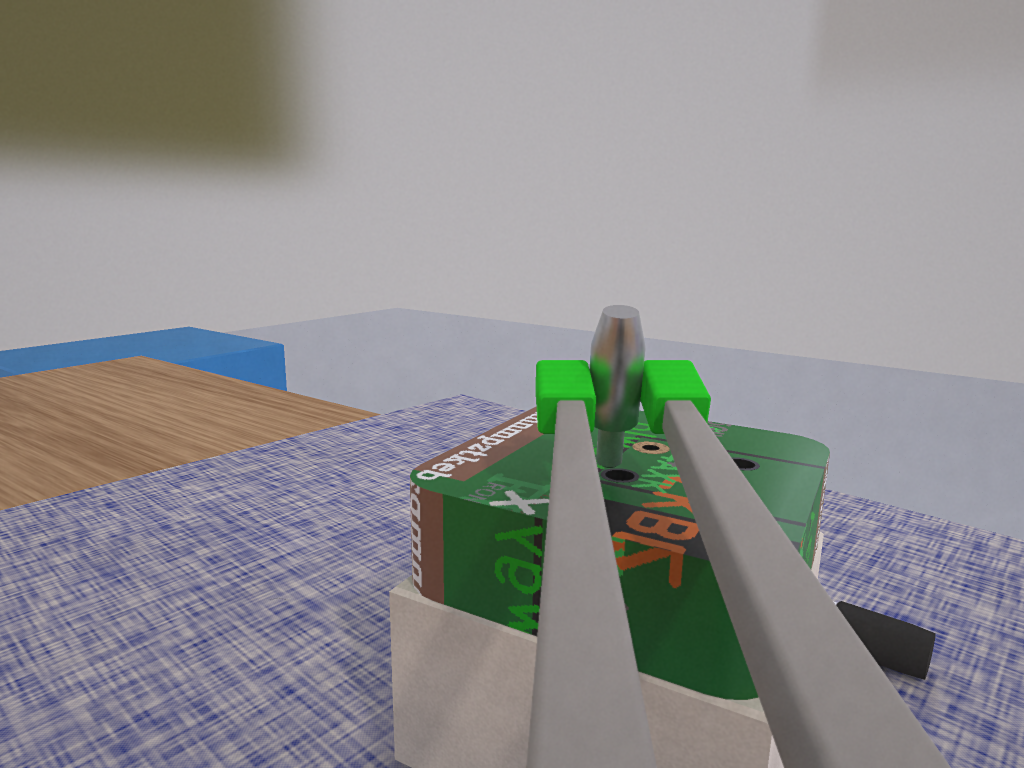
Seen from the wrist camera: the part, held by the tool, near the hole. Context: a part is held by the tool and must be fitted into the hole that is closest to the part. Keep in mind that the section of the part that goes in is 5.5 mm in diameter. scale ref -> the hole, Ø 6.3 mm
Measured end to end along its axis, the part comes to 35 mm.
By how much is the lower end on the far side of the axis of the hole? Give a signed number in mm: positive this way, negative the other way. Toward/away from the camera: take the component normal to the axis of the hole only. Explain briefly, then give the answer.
Lower end at (608, 462), hole at (619, 475)
Gap along the axis ≈ 2.9 mm
Pushed straight in, it lands at (608, 475)
Its miss has a component of 1.2 px closer to the camera
Scale that way ≈ 1.71 px/mm
Offset = 1.2 / 1.71 = 0.7 mm
Answer: -0.7
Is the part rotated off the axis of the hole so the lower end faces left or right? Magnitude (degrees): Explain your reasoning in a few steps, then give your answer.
Lower end at (608, 462)
30 mm back along its center line: (619, 333)
If it were straight, that would be at (615, 323)
The difference has a component of 4.0 px right
At about 5.12 px/mm, that's 4.0 / 5.12 = 0.8 mm
Its upper end leans asin(0.8 / 30) = 2° that way, so its lower end points left
Answer: Left, 2 degrees
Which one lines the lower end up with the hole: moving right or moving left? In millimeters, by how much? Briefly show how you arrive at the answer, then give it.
Lower end at (608, 462), hole at (619, 475)
Gap along the axis ≈ 2.9 mm
Pushed straight in, it lands at (608, 475)
Its miss has a component of 11.6 px left
Scale that way ≈ 4.72 px/mm
Offset = 11.6 / 4.72 = 2.5 mm
Answer: Right, 2.5 mm
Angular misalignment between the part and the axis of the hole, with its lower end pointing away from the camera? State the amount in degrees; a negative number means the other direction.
14
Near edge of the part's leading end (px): (608, 468)
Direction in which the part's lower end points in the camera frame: [0.00, 0.88, 0.47]
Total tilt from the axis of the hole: 14 degrees
